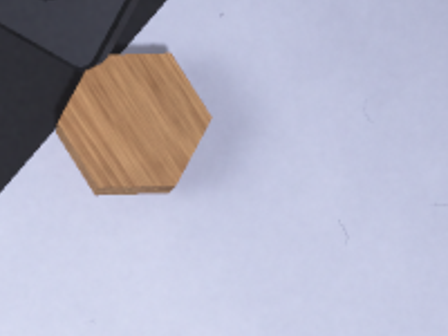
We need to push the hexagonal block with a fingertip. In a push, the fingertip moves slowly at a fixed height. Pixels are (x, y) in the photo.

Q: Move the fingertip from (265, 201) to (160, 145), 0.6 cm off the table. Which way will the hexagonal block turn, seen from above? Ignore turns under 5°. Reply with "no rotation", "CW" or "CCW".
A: no rotation
